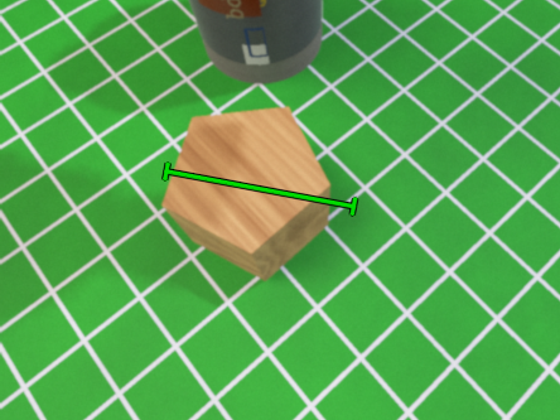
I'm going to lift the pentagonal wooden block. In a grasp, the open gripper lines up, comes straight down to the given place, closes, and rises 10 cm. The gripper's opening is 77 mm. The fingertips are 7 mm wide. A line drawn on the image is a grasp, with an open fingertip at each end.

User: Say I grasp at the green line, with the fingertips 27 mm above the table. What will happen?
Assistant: It's held firmly, and lifts cleanly.
